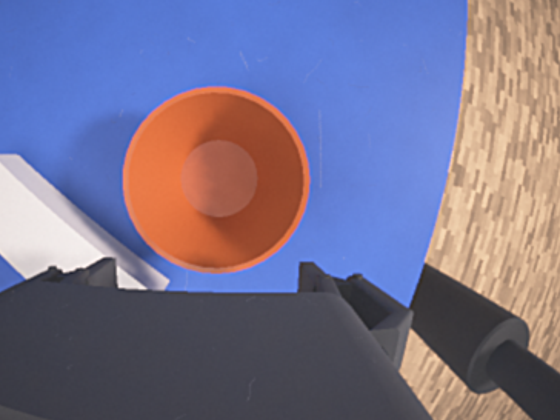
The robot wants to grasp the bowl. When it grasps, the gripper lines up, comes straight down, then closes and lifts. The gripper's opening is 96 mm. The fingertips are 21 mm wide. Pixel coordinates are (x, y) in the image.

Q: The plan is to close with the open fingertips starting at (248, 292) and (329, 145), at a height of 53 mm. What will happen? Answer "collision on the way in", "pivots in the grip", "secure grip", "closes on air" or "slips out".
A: closes on air
